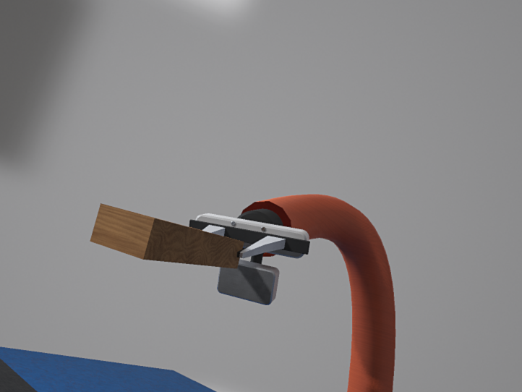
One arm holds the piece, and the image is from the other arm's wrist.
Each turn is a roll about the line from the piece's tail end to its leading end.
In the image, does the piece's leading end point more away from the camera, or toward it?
toward
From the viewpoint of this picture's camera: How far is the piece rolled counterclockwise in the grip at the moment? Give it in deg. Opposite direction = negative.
-4
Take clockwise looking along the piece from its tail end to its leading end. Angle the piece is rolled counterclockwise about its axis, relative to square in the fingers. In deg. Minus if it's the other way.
4
